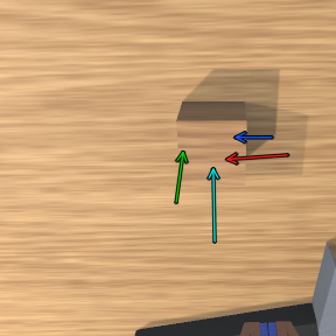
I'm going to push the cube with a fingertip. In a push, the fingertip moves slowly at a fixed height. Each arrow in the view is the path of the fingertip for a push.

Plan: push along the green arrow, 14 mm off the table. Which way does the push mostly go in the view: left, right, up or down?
up

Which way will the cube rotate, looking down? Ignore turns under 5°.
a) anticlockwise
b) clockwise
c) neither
b
